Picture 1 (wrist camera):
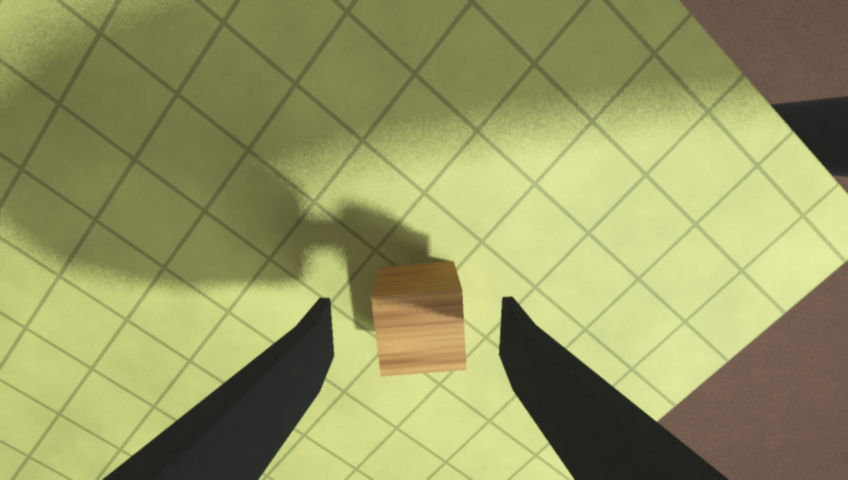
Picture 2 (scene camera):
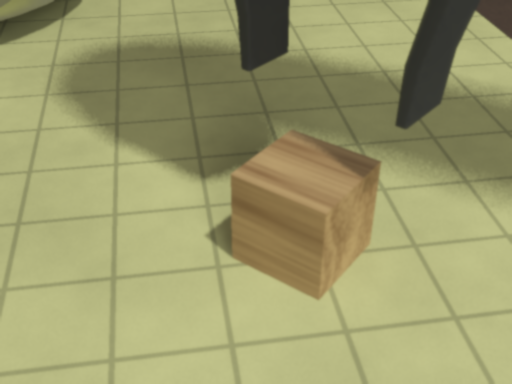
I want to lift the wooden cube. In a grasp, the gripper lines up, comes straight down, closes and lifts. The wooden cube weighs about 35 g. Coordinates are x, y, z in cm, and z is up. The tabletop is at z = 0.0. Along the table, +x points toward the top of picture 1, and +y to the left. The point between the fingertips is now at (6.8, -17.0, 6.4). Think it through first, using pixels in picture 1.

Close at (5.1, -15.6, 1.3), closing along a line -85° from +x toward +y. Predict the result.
Open fingertips: (329, 314) and (447, 304)
Their height above the table: 1.3 cm
Way in: a finger hits the wooden cube at (456, 353).
Answer: A finger hits the wooden cube on the way in.
